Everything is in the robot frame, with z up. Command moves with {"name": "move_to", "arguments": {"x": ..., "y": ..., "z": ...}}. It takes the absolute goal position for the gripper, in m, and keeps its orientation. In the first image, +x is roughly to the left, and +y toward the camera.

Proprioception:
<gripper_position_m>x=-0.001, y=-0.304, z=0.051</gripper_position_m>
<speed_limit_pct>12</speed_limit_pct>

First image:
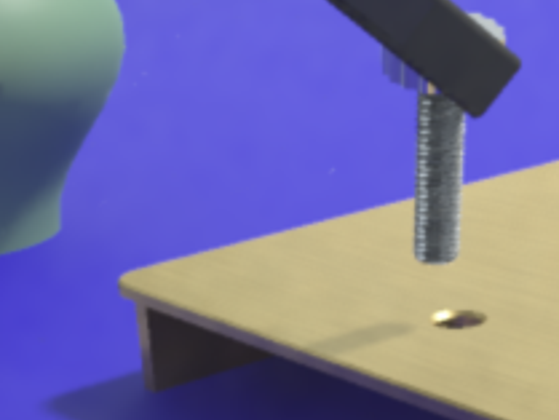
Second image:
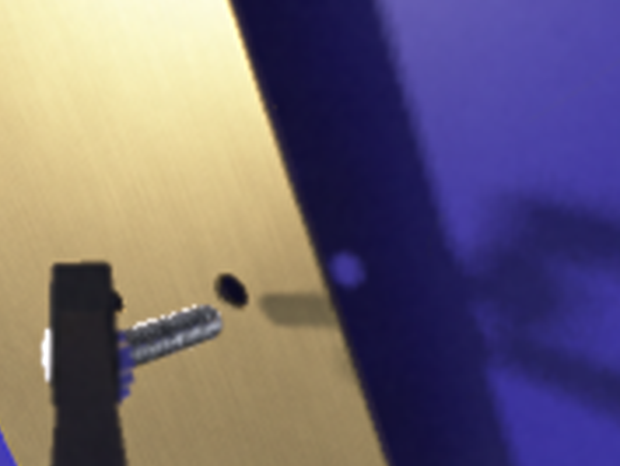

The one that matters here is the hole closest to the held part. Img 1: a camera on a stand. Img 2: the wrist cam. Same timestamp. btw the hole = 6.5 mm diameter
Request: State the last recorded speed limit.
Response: 12%
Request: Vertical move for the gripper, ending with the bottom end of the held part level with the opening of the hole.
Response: {"name": "move_to", "arguments": {"x": -0.001, "y": -0.304, "z": 0.042}}
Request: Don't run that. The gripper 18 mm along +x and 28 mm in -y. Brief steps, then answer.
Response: Now at x=-0.001, y=-0.304, z=0.051
Move by x=0.018, y=-0.028, z=0.000
x: -0.001 + 0.018 = 0.017
y: -0.304 - 0.028 = -0.332
z: 0.051 + 0.000 = 0.051
So: {"name": "move_to", "arguments": {"x": 0.017, "y": -0.332, "z": 0.051}}
